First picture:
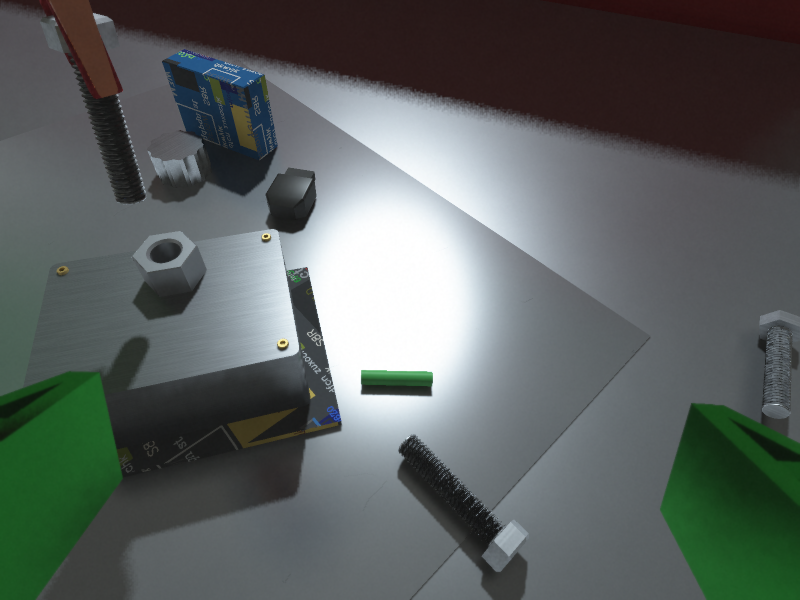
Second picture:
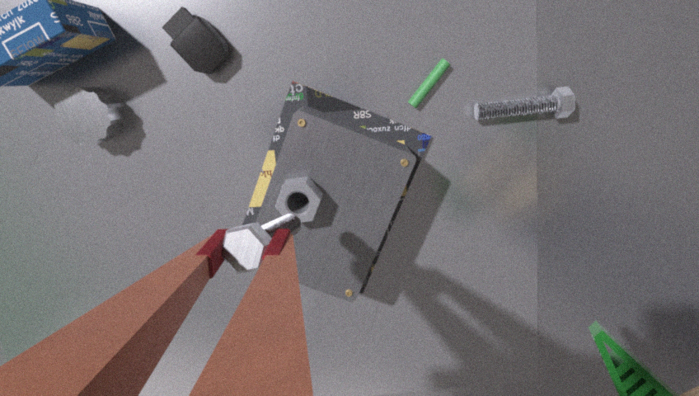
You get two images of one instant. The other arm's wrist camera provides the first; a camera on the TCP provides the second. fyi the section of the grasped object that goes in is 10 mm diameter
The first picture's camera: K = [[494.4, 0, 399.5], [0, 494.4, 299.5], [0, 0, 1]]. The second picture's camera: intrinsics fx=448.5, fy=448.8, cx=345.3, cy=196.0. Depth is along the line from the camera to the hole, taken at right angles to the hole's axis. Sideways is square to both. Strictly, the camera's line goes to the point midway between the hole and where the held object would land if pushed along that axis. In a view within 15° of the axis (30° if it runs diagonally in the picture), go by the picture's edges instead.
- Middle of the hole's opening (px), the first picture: [164, 250]
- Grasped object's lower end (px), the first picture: [131, 198]
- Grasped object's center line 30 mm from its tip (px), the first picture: [104, 109]
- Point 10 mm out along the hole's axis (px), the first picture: [155, 231]
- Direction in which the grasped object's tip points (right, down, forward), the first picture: [-0.04, 0.80, 0.60]
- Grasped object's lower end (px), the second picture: [291, 224]
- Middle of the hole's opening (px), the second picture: [297, 203]
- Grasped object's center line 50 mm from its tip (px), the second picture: [248, 247]
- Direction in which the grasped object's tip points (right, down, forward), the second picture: [0.19, -0.10, 0.98]
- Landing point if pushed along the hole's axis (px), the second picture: [297, 207]
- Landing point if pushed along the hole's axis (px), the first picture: [158, 253]
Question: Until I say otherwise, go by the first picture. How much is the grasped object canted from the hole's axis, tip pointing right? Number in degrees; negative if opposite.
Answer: -8
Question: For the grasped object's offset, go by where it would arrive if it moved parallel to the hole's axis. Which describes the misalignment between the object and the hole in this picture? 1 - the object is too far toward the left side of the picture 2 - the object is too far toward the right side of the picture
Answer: 1
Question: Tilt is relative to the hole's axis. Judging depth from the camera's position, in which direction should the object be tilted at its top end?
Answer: Toward the camera's position
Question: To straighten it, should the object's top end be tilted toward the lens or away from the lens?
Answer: Toward the lens, 11 degrees.
